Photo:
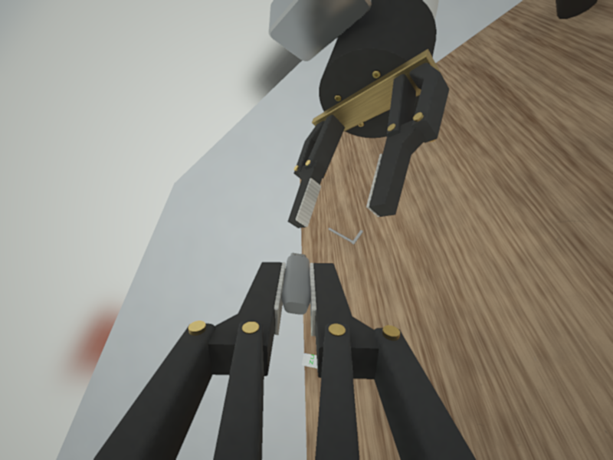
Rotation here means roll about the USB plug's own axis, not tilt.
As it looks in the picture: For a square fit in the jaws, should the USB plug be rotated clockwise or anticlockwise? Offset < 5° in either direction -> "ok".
anticlockwise
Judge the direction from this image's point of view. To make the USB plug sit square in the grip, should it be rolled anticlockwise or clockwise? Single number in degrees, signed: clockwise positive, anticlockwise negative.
-8
